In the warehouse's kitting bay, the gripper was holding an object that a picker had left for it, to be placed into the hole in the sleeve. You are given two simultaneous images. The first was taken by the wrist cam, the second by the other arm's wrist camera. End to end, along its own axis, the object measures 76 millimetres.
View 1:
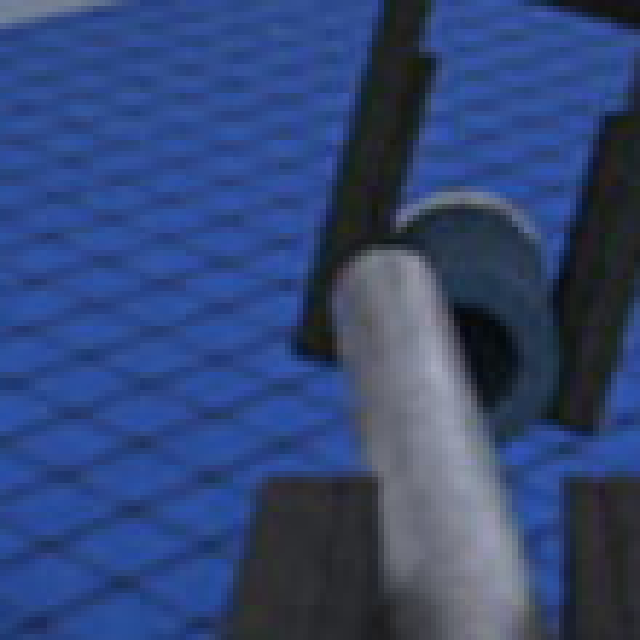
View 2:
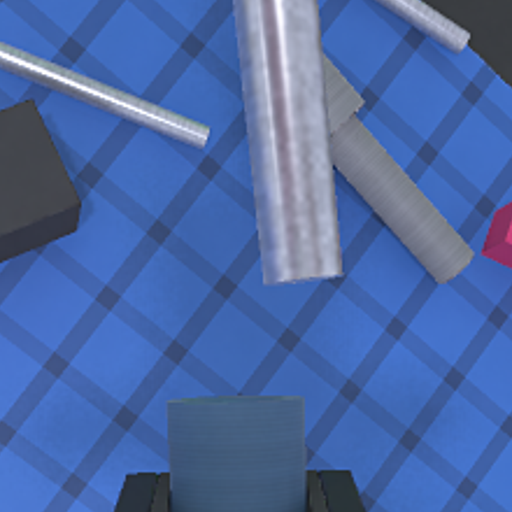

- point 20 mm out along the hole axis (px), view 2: [230, 213]
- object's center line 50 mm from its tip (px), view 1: [440, 535]
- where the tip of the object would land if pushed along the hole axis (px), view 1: [393, 265]
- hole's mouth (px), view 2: [235, 399]
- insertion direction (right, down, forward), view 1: [-0.01, -0.35, 0.94]
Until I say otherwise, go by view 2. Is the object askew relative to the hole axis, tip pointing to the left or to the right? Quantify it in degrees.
right, 5°
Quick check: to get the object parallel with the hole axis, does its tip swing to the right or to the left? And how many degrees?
left, 5°
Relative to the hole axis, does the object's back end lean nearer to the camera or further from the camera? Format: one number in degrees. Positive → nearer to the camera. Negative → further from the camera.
1
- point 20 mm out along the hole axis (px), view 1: [459, 438]
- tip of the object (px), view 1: [387, 303]
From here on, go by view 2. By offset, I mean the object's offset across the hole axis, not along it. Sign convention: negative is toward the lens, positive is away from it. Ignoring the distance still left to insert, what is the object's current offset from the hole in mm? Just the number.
-6.2
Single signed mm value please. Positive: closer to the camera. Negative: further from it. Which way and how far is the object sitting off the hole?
6.2
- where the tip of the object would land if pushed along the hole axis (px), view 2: [304, 400]
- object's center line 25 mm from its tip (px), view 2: [276, 18]
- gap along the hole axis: 12.3 mm
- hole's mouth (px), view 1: [460, 365]
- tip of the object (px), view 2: [303, 280]
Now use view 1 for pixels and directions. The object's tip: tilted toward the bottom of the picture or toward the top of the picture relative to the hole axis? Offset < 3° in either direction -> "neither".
neither
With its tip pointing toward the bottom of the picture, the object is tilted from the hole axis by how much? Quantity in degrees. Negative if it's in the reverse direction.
-1
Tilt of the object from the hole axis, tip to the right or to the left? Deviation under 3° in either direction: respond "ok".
left
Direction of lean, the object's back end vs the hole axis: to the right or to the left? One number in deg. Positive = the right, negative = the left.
5
